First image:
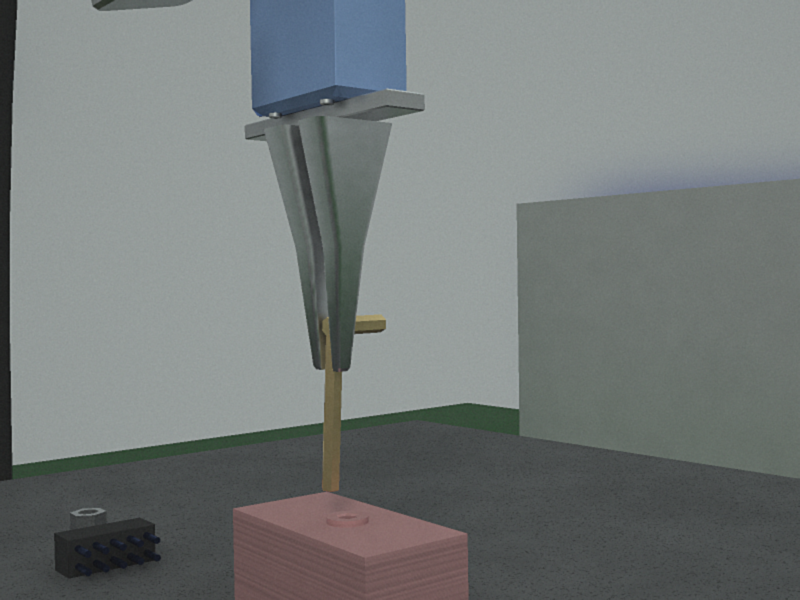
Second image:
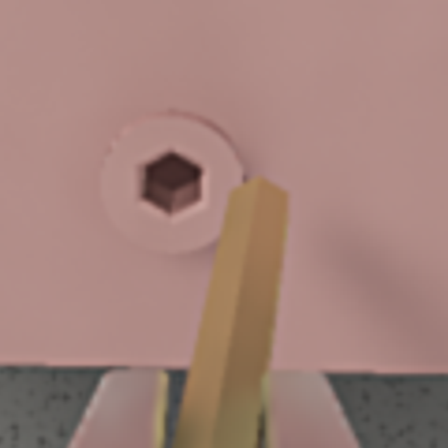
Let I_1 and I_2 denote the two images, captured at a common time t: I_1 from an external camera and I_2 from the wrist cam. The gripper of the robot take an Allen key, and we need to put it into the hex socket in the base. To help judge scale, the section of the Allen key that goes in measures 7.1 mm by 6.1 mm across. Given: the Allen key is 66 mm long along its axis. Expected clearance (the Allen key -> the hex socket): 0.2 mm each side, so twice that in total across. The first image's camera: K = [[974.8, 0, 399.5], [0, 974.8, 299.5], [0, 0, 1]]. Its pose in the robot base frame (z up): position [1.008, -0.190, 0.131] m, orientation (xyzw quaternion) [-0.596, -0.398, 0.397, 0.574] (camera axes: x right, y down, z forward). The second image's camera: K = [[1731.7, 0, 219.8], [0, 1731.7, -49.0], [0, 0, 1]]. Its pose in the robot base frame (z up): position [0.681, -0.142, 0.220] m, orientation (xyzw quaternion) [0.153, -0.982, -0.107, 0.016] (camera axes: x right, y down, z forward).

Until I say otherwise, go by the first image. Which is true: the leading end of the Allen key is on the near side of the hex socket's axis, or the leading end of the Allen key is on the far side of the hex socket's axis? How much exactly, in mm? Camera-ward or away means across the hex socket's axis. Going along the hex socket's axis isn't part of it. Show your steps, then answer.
The first image: tip at [330, 489], hex socket at [347, 516]
The second image: tip at [259, 206], hex socket at [172, 186]
Let g be the gap along the axis, d the offset away from the first image's camera, and s the offset to the right in the first image
s ≈ -6.2 mm
In the first image it looks 9.9 mm out along the axis: 0.97 g + 0.24 d = 9.9
In the second image it looks 9.2 mm across the axis (right is positive): 0.86 d - 0.51 s = 9.2
Solving: g = 8.5 mm, d = 7.0 mm
Final answer: far side, 7.0 mm

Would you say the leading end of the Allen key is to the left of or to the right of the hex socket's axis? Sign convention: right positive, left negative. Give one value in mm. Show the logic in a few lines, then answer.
Tip at [330, 489], hex socket at [347, 516]
Gap along the axis ≈ 8.4 mm
Pushed straight in, it lands at [330, 511]
Its miss has a component of 16.5 px left
Scale that way ≈ 2.68 px/mm
Offset = 16.5 / 2.68 = 6.2 mm
Final answer: -6.2

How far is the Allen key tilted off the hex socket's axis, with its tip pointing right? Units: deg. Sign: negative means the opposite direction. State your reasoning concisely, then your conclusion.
Tip at [330, 489]
30 mm back along its center line: [332, 411]
If it were straight, that would be at [329, 410]
The difference has a component of 3.6 px right
At about 2.67 px/mm, that's 3.6 / 2.67 = 1.3 mm
Its tail end leans asin(1.3 / 30) = 2° that way, so its tip points left
Final answer: -2

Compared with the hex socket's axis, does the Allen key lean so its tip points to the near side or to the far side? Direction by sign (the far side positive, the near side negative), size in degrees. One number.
4

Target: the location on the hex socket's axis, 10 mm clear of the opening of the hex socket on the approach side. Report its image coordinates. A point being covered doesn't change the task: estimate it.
[346, 489]

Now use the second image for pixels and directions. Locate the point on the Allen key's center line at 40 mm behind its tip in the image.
[229, 379]

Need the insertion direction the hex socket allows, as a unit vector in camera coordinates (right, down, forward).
[0.00, -0.22, 0.98]

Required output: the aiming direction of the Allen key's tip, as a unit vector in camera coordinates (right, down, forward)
[0.08, -0.21, 0.97]

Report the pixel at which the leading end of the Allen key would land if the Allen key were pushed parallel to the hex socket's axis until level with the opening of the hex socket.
[257, 178]

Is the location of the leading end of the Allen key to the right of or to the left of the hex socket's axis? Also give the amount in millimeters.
right, 9.3 mm
